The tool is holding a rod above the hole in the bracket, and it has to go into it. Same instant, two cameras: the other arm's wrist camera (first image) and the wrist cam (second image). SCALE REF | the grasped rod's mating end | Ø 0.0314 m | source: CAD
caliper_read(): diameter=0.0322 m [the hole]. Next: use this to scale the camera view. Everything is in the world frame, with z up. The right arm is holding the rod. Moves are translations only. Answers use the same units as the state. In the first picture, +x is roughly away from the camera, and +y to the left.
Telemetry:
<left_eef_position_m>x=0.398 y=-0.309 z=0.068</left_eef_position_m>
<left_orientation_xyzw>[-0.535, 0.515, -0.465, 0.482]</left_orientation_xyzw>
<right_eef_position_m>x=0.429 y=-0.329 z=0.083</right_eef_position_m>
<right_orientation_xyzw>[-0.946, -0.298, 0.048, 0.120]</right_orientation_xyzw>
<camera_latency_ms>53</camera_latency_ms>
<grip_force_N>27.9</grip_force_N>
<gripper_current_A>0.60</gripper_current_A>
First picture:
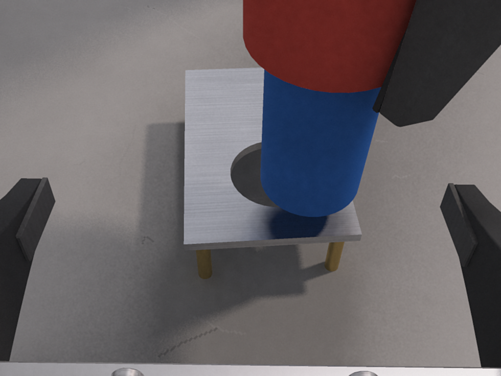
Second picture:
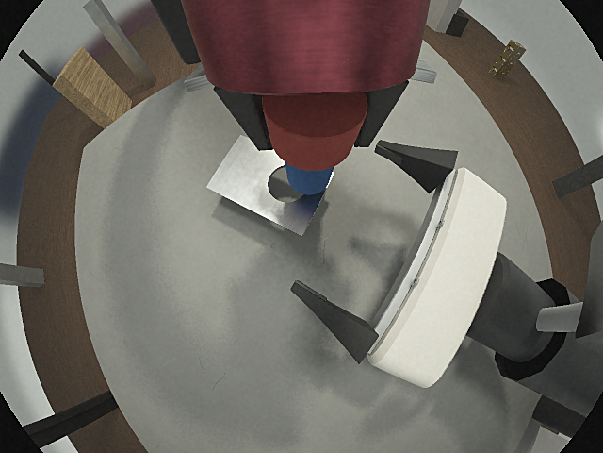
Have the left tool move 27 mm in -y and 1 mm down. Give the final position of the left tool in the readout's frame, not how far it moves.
x=0.398 y=-0.336 z=0.067
